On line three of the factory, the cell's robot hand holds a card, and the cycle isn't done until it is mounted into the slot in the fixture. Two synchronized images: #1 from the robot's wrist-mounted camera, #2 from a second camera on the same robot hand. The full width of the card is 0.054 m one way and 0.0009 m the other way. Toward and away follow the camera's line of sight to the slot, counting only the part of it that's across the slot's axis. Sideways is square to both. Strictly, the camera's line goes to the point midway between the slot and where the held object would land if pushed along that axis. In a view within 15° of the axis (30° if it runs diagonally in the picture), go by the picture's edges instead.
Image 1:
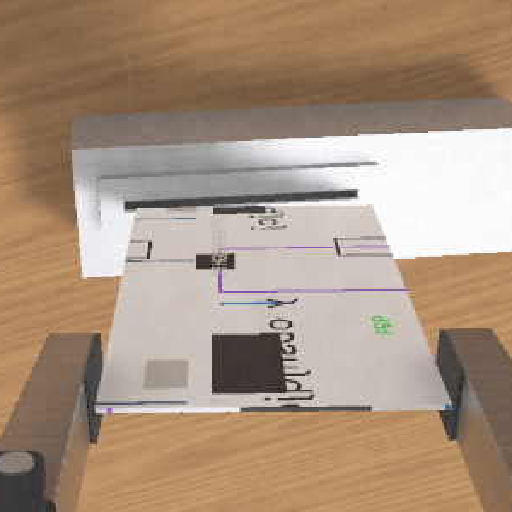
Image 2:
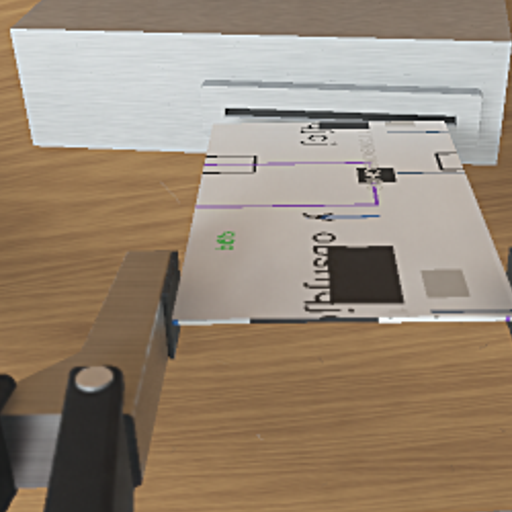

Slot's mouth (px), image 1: (242, 200)
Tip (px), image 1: (254, 207)
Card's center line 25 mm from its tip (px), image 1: (258, 250)
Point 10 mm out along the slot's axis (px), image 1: (249, 212)
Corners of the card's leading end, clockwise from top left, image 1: (142, 207), (366, 204), (365, 208), (142, 211)
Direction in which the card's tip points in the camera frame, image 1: [0.01, -0.52, 0.85]
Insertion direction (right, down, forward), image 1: [-0.12, -0.45, 0.89]
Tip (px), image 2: (328, 123)
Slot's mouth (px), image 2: (338, 116)
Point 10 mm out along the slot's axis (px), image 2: (334, 134)
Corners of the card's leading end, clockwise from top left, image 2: (218, 123), (437, 120), (437, 124), (219, 127)
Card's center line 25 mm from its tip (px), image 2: (332, 165)
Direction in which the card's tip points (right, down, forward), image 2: [0.01, -0.52, 0.85]
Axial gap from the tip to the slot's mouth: 5.0 mm
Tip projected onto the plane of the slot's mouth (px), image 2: (330, 114)
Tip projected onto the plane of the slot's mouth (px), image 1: (250, 201)

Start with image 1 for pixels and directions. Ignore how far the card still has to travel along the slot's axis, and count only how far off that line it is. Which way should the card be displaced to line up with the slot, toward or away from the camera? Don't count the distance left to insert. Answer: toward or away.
toward

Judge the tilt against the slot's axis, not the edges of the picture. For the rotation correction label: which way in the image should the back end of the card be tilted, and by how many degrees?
Right, 9°

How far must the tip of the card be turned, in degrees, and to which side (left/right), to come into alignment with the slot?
9 degrees, left

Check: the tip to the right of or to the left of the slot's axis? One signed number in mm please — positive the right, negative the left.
1.4

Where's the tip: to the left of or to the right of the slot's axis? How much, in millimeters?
Right, 1.4 mm
